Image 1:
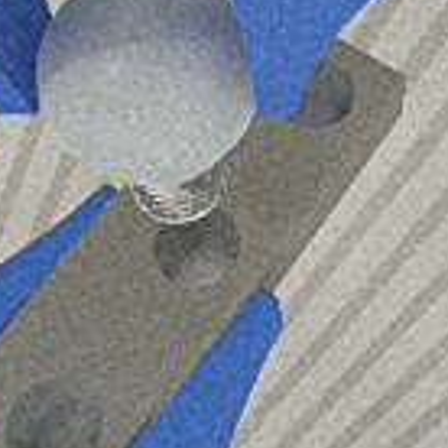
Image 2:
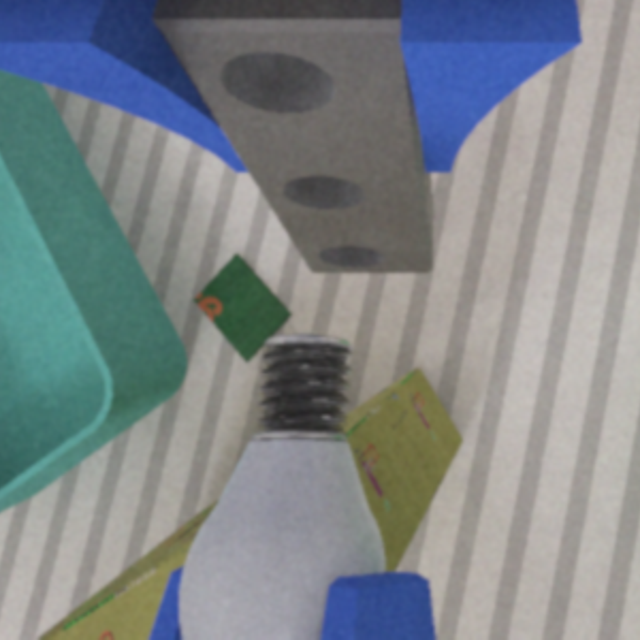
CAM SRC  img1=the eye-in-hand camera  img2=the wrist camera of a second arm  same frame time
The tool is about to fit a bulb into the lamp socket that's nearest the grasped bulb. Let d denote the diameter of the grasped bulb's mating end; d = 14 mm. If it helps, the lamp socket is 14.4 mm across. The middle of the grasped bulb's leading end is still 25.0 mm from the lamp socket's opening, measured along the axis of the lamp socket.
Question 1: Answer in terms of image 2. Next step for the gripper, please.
It's lined up and straight, so slide it straight in.
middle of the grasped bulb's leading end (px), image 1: [179, 181]
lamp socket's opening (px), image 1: [196, 244]
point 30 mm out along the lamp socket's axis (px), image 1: [175, 166]
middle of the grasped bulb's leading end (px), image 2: [309, 342]
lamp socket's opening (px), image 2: [324, 193]
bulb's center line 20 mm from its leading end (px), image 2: [294, 490]
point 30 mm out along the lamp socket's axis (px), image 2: [305, 377]
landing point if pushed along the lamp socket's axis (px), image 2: [324, 193]
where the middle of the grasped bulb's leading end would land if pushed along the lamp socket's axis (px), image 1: [196, 244]
